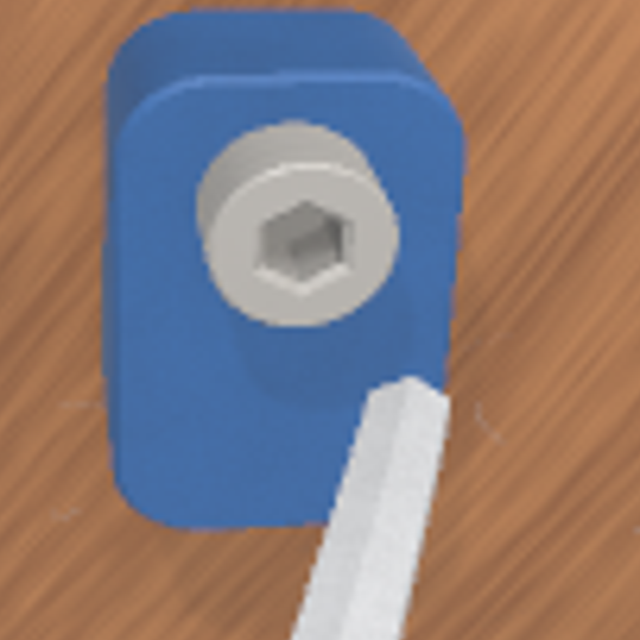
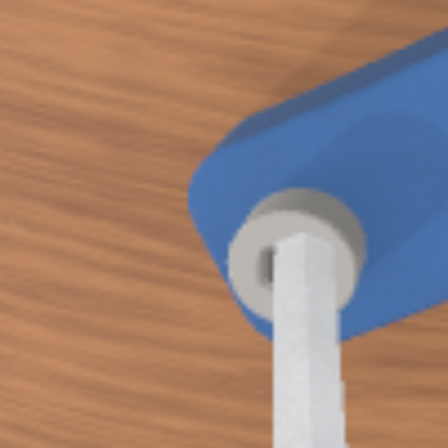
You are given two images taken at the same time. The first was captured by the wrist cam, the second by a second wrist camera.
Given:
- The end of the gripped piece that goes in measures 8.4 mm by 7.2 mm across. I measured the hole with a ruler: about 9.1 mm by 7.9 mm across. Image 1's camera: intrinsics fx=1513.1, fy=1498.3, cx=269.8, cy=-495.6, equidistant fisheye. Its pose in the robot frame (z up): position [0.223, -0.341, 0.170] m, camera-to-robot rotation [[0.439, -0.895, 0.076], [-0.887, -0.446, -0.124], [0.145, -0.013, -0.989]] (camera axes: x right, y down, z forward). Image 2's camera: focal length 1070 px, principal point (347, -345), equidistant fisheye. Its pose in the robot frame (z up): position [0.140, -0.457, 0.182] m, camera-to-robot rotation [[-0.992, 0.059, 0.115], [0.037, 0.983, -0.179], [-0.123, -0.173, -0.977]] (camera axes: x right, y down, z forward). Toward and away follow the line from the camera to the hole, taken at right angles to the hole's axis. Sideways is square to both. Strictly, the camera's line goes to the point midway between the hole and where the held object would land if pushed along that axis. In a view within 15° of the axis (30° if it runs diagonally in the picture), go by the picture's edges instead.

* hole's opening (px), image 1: (304, 249)
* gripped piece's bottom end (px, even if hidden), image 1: (409, 409)
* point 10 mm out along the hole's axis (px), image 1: (322, 296)
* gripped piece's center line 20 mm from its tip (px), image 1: (376, 536)
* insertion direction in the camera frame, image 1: [-0.14, 0.01, 0.99]
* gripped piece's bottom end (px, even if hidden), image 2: (303, 253)
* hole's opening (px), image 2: (291, 270)
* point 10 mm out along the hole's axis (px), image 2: (278, 297)
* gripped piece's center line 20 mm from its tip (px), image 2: (306, 361)
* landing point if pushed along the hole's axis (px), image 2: (323, 209)
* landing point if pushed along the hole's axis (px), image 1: (369, 318)
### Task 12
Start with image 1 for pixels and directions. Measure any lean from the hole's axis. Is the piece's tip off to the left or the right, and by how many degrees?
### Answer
The right, 19°
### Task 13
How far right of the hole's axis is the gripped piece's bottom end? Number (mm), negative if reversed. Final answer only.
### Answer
+3
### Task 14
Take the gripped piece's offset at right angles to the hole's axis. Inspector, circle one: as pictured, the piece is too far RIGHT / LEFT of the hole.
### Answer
Right
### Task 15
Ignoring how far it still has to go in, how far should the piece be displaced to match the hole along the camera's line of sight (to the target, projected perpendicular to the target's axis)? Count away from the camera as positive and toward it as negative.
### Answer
-11 mm
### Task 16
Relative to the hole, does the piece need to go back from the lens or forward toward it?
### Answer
Forward toward the lens, 11 mm.
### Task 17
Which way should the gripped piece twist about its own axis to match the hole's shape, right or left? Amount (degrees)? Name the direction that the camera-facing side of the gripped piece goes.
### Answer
0 degrees
